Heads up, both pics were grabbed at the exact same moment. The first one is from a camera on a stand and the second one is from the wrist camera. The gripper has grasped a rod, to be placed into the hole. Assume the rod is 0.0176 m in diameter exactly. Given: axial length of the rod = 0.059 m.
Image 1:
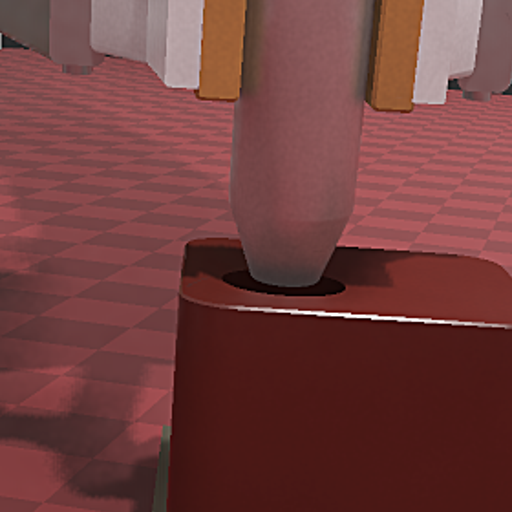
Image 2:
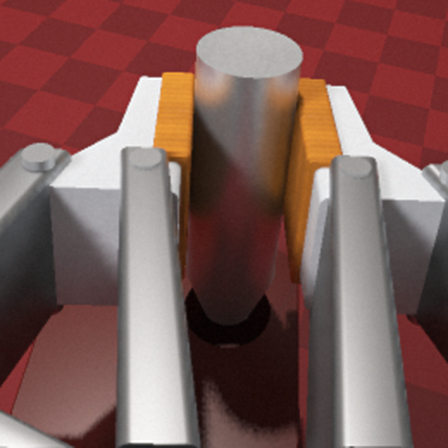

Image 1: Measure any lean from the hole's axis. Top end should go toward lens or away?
away
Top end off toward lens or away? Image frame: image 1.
toward
